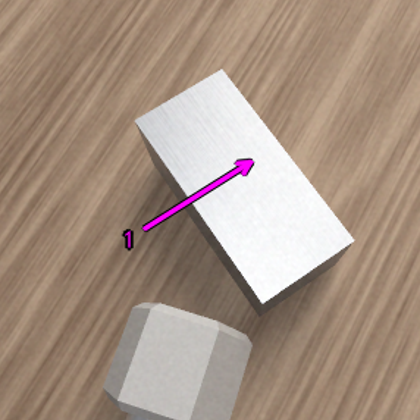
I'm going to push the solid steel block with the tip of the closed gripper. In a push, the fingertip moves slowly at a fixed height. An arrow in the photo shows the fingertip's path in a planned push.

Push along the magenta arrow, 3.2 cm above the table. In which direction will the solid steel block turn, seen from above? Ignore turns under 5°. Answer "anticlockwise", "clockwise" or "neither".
clockwise
